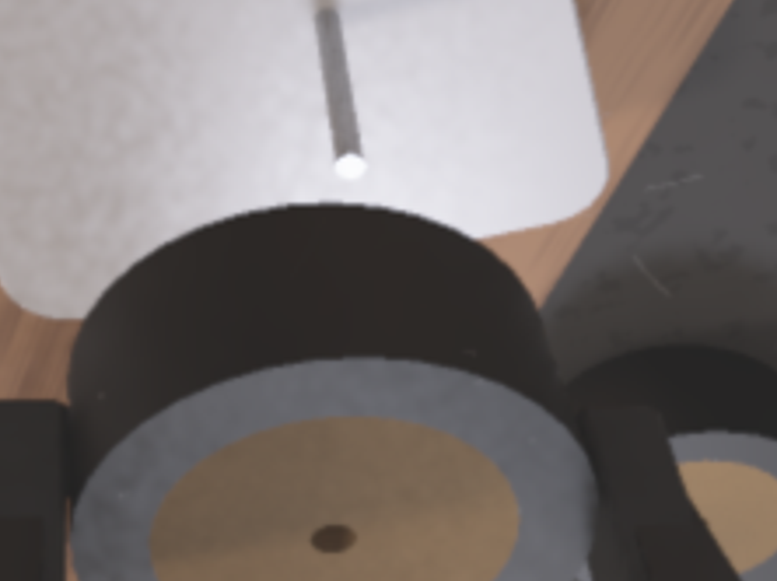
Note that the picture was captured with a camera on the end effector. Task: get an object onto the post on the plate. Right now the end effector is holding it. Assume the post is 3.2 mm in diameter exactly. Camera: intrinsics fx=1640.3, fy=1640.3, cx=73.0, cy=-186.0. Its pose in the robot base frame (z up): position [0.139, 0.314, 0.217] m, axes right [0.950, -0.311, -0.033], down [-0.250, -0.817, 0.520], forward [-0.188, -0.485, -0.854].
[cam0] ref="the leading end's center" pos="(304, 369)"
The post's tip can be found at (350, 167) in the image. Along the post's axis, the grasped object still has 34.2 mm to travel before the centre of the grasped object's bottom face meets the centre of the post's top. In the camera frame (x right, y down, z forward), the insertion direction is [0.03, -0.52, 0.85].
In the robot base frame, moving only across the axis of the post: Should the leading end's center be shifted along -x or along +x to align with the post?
+x
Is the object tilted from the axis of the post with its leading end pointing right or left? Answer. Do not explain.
Left
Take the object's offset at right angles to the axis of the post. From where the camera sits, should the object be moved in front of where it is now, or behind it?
behind
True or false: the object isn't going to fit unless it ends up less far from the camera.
False
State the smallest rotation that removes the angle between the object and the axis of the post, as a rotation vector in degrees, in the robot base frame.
[-1, -3, 0]
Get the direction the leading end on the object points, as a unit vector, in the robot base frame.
[-0.05, 0.01, -1.00]
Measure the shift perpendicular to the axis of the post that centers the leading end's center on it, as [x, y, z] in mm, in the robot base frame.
[5.8, -9.7, 0.0]
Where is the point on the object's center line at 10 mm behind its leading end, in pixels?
(320, 464)
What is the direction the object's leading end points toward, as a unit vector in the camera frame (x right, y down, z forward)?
[-0.02, -0.52, 0.86]
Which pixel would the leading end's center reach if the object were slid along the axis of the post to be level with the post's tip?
(276, 114)
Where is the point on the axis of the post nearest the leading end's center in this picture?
(391, 426)
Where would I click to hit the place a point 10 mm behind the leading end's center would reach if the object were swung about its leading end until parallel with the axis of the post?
(314, 464)
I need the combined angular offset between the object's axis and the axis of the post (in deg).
2.9
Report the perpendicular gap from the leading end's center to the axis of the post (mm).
11.3
